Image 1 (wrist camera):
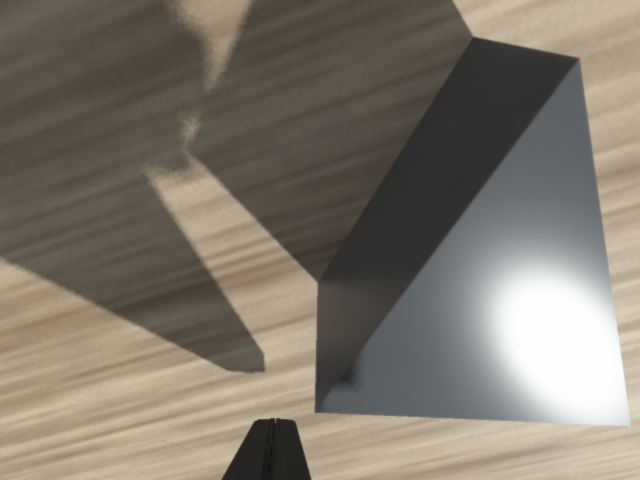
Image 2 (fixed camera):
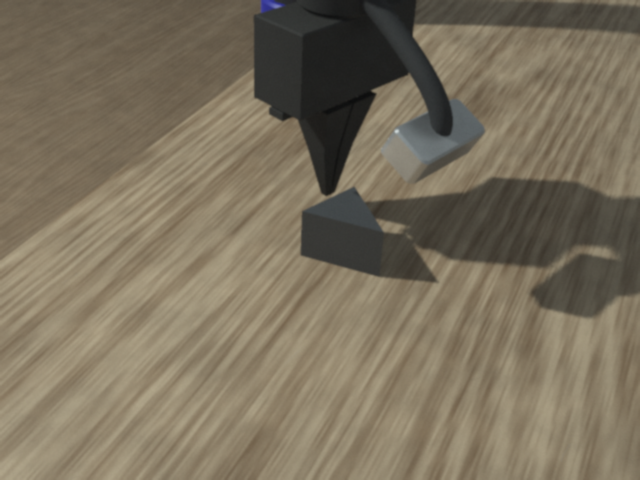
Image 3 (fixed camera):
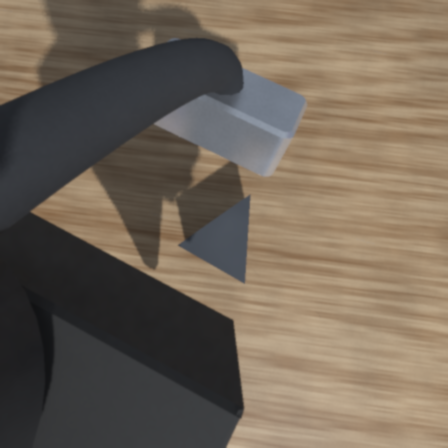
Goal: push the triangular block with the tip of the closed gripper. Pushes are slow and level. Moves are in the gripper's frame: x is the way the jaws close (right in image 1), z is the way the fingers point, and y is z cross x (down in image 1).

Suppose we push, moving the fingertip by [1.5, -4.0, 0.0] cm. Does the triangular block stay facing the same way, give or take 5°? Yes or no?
No

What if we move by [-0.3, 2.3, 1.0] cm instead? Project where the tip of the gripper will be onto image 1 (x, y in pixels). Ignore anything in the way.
[272, 452]
